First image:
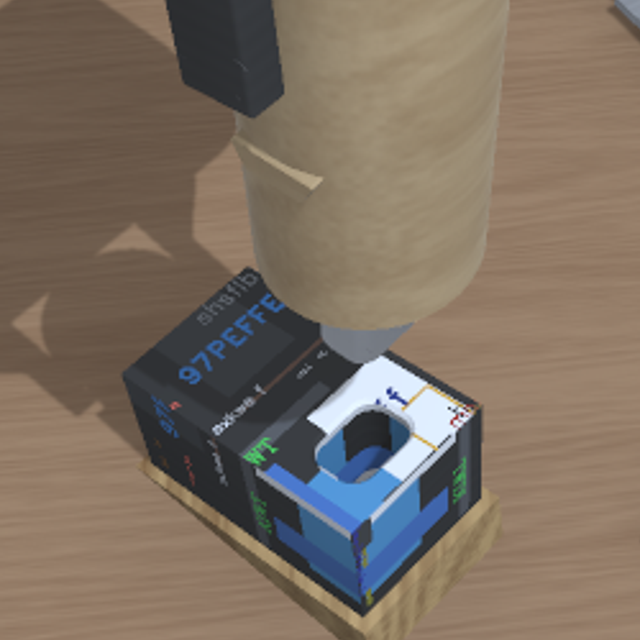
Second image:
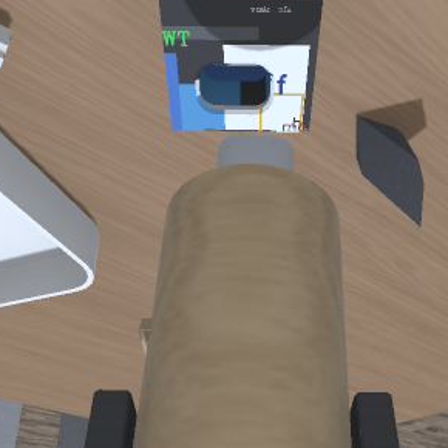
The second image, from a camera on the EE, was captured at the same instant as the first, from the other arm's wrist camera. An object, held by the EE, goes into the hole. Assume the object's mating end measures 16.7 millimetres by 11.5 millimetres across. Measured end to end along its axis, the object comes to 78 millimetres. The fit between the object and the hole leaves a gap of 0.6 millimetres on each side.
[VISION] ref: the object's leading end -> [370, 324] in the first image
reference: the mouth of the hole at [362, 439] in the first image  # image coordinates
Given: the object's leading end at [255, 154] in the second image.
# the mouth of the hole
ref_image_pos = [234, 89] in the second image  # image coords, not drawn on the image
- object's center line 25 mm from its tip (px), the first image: [368, 220]
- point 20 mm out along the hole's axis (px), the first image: [354, 367]
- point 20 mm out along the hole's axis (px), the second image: [233, 139]
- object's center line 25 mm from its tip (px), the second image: [251, 241]
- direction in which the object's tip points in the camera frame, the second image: [0.04, -0.85, 0.53]
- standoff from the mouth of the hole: 26.0 mm
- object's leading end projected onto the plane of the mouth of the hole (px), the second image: [255, 88]
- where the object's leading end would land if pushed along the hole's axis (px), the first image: [379, 421]
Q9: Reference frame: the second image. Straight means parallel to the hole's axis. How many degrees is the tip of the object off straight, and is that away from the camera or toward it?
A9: 5°, toward the camera
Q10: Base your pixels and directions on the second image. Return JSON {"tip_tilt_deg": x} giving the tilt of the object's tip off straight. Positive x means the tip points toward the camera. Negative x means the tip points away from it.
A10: {"tip_tilt_deg": 5}
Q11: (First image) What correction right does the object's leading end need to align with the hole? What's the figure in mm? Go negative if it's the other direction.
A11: -3.5
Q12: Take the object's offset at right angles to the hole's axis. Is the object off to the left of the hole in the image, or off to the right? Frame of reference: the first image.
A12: It's off to the right.
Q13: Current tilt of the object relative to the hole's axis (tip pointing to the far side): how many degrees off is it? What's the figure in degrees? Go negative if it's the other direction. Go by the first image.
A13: +5
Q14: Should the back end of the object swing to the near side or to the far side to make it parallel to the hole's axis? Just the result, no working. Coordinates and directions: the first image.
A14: far side
